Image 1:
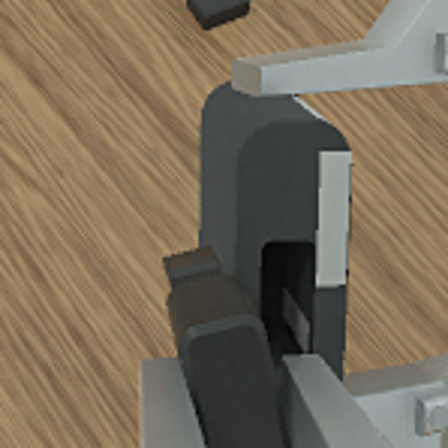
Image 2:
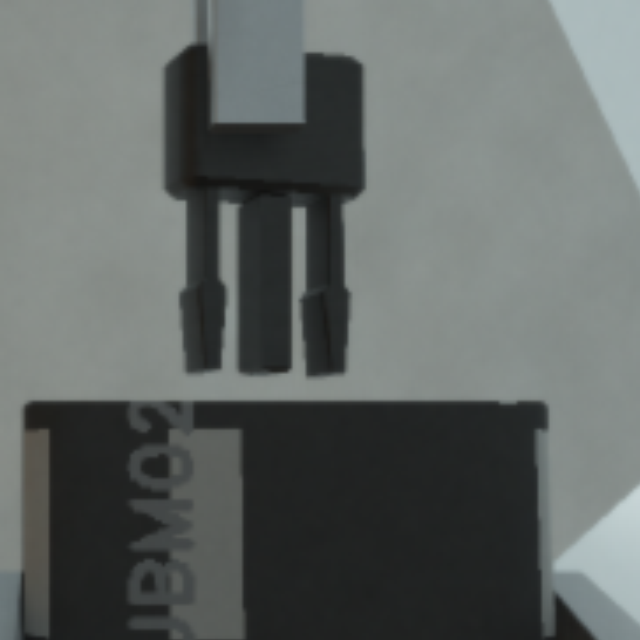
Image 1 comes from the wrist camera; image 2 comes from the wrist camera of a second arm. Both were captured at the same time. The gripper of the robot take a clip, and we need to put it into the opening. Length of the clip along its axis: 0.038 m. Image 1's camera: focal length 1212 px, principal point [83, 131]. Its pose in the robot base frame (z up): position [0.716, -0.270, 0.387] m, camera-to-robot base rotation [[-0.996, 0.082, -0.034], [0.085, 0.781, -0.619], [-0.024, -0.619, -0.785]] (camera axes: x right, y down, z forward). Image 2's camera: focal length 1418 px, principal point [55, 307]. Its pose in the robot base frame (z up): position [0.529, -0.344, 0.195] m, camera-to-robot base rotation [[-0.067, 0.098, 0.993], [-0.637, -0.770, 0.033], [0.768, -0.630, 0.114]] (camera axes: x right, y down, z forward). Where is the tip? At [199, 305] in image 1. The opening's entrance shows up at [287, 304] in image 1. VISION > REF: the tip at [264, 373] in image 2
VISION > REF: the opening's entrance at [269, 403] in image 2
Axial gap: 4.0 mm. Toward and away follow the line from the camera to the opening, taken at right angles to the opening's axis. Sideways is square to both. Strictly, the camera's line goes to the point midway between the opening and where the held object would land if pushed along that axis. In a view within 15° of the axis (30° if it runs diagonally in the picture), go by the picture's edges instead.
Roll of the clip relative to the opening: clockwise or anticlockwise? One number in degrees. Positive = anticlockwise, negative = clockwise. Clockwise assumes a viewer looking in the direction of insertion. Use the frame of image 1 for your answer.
13

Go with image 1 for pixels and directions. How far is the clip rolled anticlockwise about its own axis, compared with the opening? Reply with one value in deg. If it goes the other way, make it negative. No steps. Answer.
13

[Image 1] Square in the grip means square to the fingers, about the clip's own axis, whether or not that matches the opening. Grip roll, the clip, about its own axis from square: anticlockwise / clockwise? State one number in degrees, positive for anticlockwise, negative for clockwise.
13

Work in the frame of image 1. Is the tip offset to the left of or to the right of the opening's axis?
left

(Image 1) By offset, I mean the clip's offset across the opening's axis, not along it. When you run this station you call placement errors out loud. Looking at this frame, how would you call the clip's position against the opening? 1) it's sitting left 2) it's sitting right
1

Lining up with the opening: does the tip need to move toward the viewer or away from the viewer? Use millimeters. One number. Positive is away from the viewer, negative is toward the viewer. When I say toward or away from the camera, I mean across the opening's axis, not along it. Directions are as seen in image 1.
7.8

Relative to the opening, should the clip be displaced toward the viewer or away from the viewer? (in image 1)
Away from the viewer
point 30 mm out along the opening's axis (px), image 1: [336, 385]
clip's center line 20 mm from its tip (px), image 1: [218, 356]
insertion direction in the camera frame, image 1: [-0.05, -0.21, 0.98]
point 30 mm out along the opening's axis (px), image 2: [265, 130]
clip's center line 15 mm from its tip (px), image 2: [264, 248]
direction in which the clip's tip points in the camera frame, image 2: [-0.01, 0.99, -0.12]
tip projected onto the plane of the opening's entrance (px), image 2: [265, 407]
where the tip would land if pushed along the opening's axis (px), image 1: [195, 296]

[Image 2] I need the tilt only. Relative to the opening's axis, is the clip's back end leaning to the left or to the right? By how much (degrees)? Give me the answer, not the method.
right, 1°

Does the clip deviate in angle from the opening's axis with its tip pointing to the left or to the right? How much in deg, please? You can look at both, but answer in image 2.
left, 1°
